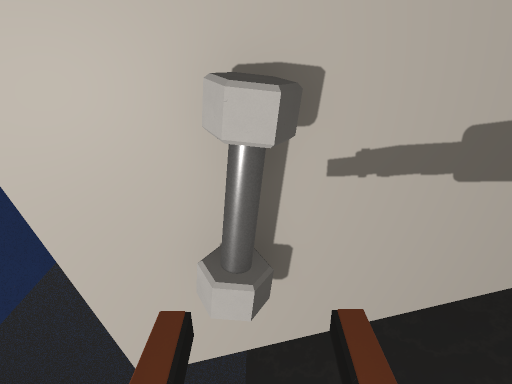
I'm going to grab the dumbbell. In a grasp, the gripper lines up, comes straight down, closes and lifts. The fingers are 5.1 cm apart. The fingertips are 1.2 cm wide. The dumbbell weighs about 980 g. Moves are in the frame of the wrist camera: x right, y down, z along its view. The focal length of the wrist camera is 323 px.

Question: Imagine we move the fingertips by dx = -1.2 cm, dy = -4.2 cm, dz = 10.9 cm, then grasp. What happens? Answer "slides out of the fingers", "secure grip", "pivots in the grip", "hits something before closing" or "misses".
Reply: secure grip

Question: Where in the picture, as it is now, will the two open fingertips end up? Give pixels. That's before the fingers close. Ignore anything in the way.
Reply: (206, 201) and (278, 200)

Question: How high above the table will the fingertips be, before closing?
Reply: 2.0 cm

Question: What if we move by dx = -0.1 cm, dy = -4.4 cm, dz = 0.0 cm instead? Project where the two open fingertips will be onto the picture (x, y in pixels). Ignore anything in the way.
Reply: (190, 203) and (328, 201)

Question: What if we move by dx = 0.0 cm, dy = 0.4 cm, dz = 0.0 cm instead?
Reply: (192, 333) and (330, 332)

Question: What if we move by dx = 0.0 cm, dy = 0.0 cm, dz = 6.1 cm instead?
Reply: (214, 278) and (305, 277)

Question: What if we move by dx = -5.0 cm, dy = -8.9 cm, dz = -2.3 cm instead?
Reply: (10, 57) and (179, 54)

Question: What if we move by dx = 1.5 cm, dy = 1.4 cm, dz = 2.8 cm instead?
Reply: (237, 329) and (349, 328)

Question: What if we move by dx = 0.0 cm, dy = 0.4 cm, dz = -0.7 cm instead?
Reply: (188, 343) and (335, 342)

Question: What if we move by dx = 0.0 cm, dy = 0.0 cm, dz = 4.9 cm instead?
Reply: (211, 285) and (308, 283)
